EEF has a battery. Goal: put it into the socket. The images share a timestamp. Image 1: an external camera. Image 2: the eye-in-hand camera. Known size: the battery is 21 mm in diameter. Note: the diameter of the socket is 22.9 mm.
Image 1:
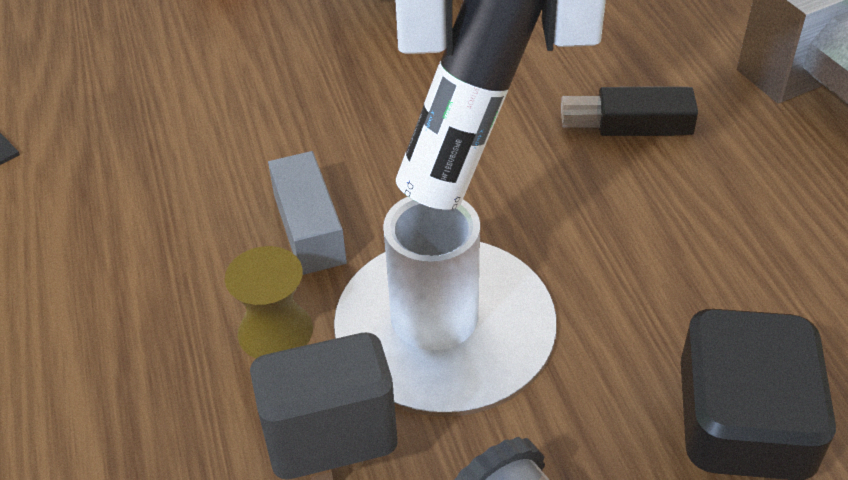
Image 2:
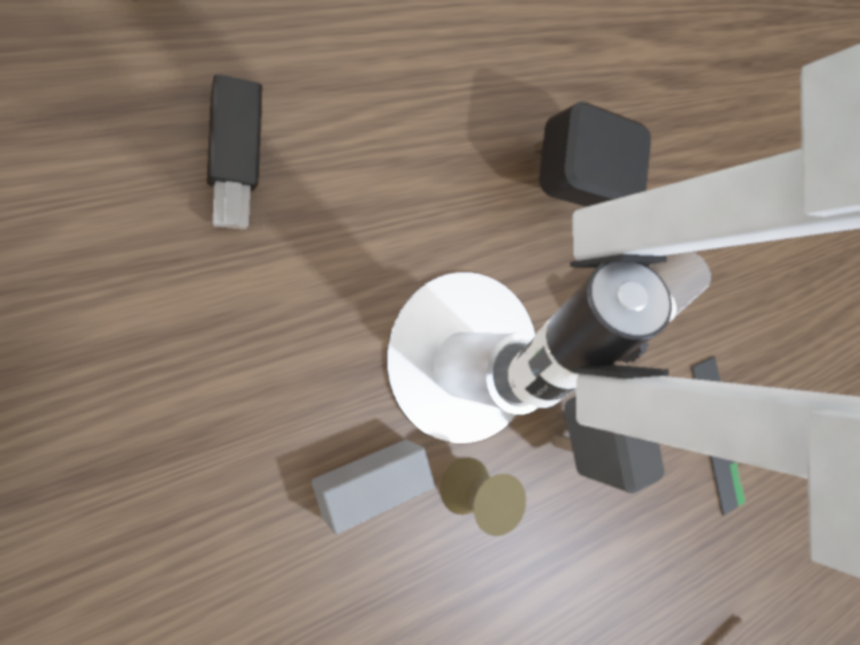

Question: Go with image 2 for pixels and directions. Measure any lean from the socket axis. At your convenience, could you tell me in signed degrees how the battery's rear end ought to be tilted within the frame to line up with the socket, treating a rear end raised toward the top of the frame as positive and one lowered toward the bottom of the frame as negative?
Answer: -18°

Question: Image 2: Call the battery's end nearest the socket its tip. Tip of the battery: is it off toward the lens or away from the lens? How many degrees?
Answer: Away from the lens, 20°

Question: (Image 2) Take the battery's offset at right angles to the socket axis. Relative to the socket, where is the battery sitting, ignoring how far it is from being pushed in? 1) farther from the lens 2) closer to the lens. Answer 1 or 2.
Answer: 2

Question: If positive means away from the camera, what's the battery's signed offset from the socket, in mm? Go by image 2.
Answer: -2.0 mm

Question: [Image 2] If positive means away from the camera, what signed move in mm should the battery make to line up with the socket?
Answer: +2.0 mm

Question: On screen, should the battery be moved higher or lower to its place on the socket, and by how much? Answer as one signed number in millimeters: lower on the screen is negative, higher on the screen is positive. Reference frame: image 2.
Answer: +0.9 mm
